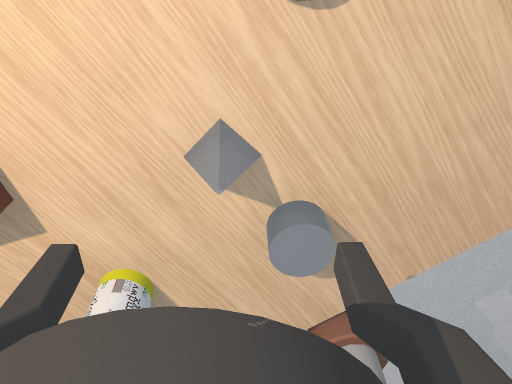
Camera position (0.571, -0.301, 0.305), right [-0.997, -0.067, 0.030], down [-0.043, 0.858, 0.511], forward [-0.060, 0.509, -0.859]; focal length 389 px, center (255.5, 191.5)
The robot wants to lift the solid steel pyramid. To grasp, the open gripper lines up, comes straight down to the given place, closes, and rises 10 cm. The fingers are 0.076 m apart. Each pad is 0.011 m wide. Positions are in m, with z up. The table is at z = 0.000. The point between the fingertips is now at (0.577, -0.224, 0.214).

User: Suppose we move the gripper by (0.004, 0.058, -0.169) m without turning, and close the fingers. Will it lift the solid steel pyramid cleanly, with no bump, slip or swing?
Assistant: No.

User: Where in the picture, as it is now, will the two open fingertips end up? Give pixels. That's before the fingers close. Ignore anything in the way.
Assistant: (168, 170) and (270, 170)

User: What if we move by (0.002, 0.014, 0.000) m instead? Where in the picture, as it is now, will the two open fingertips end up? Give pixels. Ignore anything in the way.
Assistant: (81, 292) and (321, 290)

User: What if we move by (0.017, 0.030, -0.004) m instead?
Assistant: (50, 317) and (271, 314)

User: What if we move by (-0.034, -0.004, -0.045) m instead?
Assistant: (208, 179) and (397, 178)

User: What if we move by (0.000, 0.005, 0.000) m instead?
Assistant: (83, 270) and (332, 268)

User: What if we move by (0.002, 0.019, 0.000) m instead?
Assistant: (83, 304) and (317, 301)

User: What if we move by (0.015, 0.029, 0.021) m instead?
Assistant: (16, 382) and (281, 377)

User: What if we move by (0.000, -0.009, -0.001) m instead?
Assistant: (77, 231) and (339, 229)

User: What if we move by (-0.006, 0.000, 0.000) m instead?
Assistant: (102, 258) and (355, 256)
